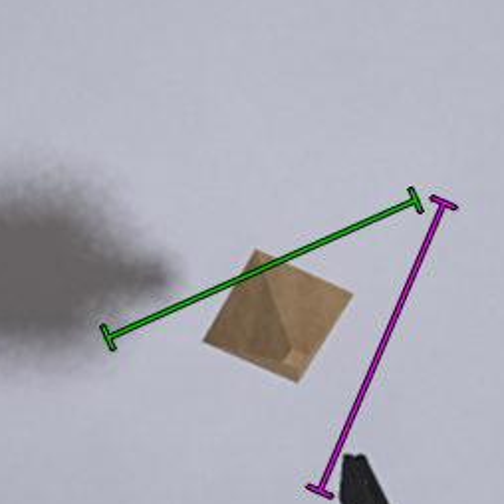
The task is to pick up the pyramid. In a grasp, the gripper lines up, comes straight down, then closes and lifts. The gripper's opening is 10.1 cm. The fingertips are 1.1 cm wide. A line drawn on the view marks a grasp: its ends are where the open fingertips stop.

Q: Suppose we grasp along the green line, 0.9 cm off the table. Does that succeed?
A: No
